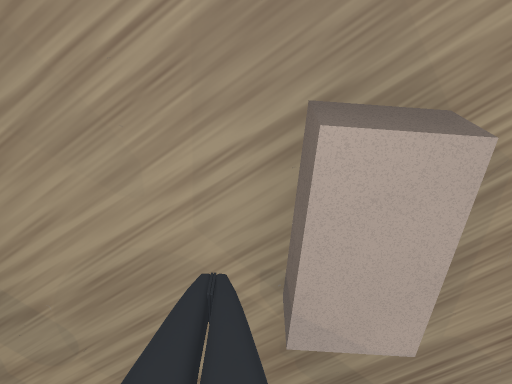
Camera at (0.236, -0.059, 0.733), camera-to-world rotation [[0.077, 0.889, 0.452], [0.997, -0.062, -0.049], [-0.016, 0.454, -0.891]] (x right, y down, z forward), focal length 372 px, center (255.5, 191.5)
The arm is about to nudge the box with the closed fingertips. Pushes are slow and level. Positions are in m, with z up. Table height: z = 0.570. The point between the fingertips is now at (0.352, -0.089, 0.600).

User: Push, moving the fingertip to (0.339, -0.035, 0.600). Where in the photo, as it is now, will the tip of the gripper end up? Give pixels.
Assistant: (332, 259)

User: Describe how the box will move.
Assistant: It slides along with almost no turn.

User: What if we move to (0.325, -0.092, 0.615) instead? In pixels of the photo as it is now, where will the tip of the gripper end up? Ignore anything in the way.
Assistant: (195, 260)

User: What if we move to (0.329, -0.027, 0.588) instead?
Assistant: (345, 224)
